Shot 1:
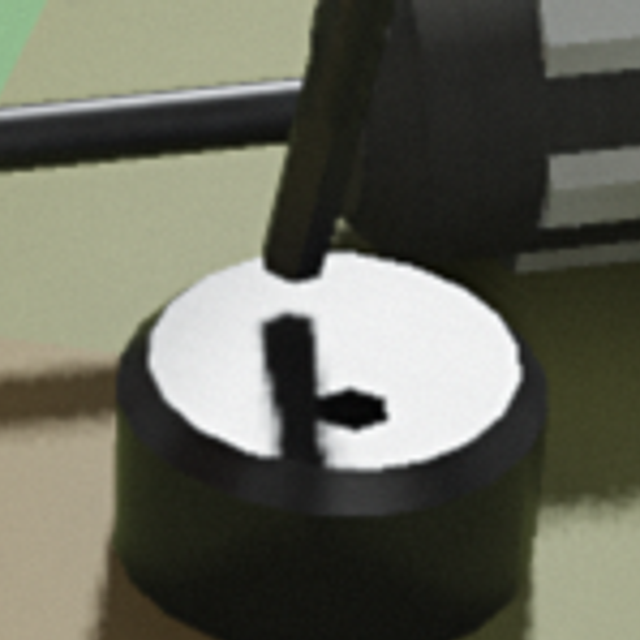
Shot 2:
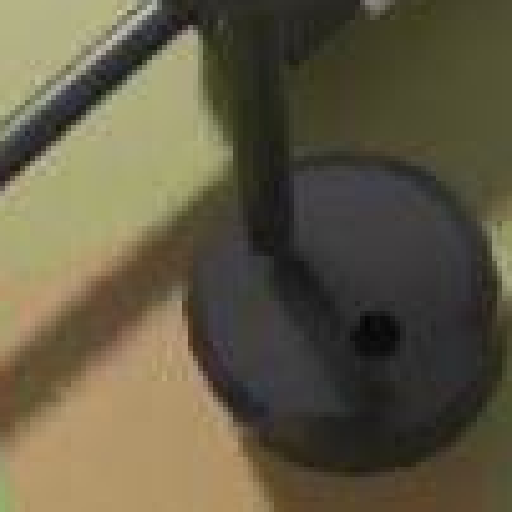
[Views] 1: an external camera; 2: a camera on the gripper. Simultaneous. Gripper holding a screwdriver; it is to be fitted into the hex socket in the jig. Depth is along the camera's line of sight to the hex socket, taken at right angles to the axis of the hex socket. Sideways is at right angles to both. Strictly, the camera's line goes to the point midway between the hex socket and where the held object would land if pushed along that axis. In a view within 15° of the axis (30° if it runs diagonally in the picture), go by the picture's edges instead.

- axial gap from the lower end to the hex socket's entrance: 2 mm
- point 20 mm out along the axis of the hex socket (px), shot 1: (375, 81)
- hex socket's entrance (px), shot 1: (353, 409)
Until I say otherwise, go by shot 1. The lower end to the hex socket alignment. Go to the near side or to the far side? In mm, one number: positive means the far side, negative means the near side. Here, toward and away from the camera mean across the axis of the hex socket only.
-10
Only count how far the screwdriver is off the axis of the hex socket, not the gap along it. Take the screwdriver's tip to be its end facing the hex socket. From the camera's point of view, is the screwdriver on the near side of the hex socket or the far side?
The far side.
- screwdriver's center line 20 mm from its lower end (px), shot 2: (258, 111)
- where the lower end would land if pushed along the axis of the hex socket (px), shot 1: (289, 300)
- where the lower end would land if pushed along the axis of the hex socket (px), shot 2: (274, 246)
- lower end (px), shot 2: (269, 237)
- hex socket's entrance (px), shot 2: (376, 335)
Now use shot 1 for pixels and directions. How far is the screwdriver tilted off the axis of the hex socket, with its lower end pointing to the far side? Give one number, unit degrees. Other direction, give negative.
-1
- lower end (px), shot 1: (290, 268)
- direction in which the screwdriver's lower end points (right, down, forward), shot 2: [0.00, 0.31, 0.95]
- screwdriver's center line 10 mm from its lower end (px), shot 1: (331, 111)
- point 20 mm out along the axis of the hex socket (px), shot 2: (333, 247)
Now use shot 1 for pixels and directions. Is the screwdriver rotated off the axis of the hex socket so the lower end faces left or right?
left
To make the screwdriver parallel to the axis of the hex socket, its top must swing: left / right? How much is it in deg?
10° left
